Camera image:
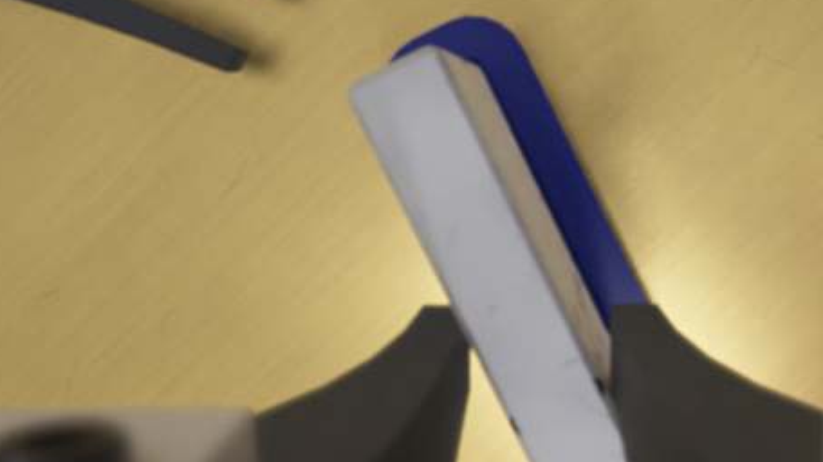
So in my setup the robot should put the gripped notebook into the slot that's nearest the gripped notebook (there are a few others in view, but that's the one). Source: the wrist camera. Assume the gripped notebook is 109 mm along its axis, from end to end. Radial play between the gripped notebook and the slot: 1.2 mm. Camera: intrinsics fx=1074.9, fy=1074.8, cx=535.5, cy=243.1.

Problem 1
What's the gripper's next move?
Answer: It's lined up and straight, so guide it straight in.
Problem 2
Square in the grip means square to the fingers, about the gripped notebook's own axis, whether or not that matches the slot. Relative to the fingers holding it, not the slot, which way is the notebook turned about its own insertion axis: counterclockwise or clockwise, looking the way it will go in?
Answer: Counterclockwise
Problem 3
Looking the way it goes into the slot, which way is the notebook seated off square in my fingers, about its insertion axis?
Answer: Counterclockwise
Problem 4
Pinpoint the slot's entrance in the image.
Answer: (531, 233)
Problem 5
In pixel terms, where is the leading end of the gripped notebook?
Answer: (530, 239)
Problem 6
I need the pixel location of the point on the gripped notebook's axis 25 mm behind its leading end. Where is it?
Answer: (531, 256)
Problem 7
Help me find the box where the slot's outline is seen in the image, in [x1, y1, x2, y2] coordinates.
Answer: [417, 52, 639, 406]
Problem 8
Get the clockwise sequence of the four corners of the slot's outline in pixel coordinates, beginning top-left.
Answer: (417, 82), (479, 52), (639, 378), (580, 406)
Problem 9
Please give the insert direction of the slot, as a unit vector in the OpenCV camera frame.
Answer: [0.01, -0.15, 0.99]
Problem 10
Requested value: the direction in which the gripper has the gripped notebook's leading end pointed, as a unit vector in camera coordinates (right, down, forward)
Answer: [-0.01, -0.14, 0.99]
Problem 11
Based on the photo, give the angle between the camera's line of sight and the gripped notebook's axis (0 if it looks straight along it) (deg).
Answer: 7.9
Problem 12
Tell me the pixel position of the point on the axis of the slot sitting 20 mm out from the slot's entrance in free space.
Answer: (530, 248)
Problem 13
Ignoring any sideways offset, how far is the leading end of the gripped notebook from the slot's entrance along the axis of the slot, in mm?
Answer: Can't tell exactly from nearly end-on: about 0 to 14 mm. A side view would help.
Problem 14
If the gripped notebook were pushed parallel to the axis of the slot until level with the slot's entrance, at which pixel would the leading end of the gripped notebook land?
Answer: (530, 237)
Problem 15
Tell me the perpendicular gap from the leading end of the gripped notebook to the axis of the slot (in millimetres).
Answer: 0.8
